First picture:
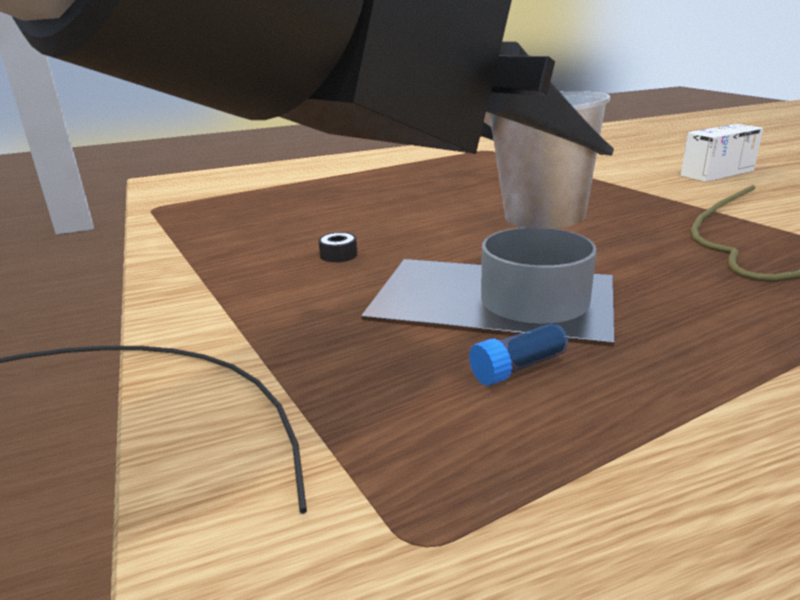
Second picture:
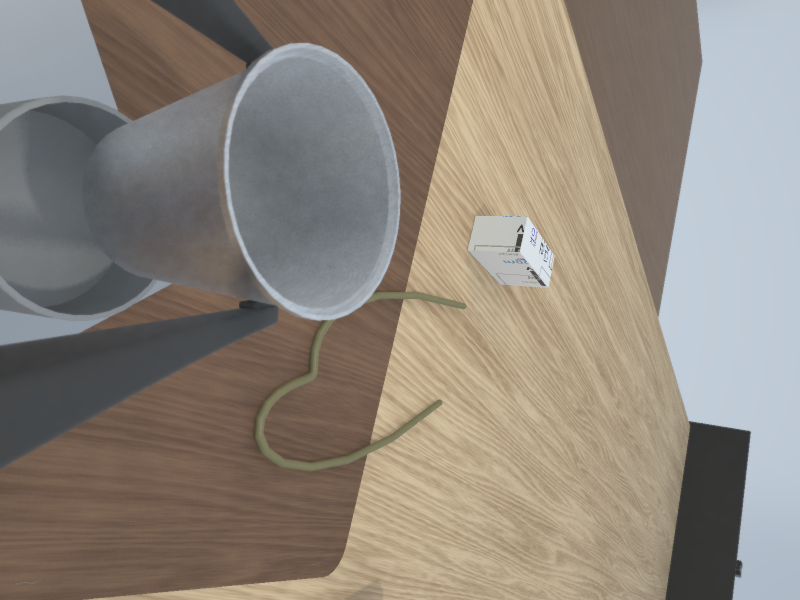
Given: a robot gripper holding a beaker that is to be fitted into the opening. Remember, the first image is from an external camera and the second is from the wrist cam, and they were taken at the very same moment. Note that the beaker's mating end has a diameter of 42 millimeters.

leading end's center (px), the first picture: [544, 216]
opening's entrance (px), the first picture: [538, 245]
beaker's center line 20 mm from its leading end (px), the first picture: [545, 179]
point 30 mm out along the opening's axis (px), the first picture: [542, 189]
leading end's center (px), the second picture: [155, 202]
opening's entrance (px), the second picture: [87, 211]
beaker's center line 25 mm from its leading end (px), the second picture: [218, 196]
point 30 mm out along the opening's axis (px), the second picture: [161, 211]
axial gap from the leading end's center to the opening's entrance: 12 mm
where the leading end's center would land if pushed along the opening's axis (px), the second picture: [128, 202]
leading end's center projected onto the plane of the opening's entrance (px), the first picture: [543, 237]
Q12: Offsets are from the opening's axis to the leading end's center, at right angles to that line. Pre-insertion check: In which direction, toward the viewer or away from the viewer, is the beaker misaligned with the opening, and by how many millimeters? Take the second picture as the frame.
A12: Away from the viewer, 12 mm
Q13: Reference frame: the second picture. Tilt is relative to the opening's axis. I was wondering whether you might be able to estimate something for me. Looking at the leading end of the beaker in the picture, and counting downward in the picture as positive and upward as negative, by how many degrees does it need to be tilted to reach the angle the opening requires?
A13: -3°
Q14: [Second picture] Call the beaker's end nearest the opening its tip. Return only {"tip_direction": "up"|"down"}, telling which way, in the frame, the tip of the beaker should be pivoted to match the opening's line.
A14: {"tip_direction": "up"}
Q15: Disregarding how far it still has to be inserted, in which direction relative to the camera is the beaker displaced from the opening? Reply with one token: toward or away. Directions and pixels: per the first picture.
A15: away
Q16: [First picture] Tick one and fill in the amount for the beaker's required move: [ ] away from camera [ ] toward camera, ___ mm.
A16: Toward camera, 12 mm
